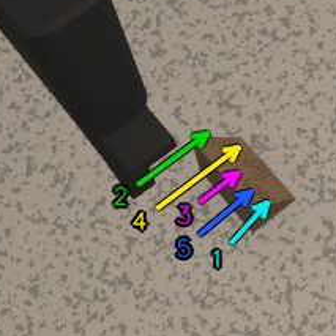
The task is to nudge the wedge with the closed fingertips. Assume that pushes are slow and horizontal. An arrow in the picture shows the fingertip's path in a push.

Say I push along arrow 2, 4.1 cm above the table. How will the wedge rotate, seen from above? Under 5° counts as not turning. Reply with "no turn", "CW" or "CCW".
CW
